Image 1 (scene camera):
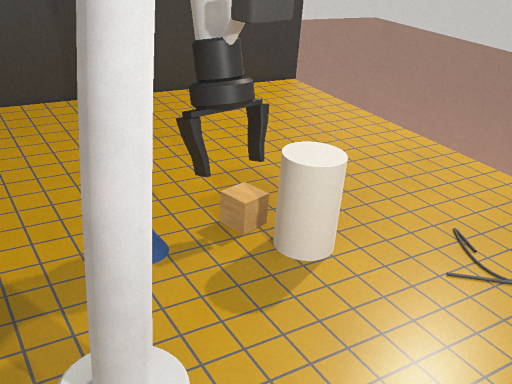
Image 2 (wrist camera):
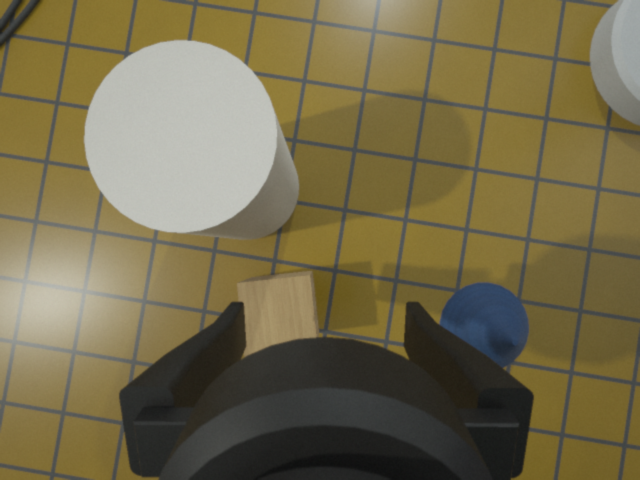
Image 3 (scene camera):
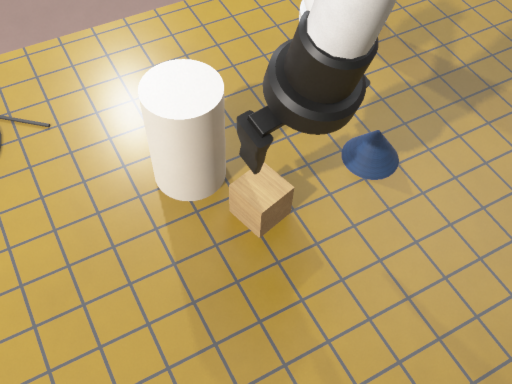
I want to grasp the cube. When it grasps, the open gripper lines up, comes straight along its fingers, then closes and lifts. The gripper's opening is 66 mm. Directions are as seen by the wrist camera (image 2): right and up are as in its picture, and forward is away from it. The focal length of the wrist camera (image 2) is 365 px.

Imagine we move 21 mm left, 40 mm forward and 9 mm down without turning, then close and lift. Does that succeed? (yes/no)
yes

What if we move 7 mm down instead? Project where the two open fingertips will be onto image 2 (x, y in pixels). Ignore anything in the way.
[245, 342] and [404, 342]

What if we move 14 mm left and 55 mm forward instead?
[239, 302] and [356, 302]

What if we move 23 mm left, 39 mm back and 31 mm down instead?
[145, 456] and [360, 458]

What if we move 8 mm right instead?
[263, 325] and [423, 325]

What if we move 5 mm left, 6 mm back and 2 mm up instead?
[228, 323] and [395, 323]

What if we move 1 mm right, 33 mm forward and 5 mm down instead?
[261, 319] and [392, 319]

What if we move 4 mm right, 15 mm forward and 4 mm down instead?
[261, 326] and [406, 326]
